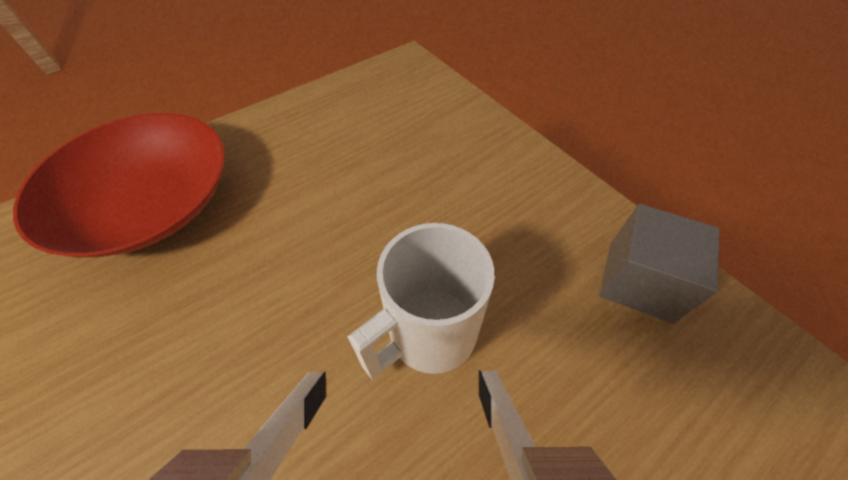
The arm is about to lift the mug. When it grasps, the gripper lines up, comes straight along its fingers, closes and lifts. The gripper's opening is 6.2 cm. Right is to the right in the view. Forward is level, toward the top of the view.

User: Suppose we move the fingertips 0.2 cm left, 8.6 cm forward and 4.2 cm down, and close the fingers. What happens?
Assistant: It's held firmly, and lifts cleanly.

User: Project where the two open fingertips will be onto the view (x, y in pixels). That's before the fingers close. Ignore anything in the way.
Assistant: (357, 258) and (456, 257)

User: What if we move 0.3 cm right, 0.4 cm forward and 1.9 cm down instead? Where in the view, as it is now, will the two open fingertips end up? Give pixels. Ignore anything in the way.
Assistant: (342, 385) and (479, 384)

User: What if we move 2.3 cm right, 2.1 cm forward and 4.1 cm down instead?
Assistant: (391, 362) and (509, 361)
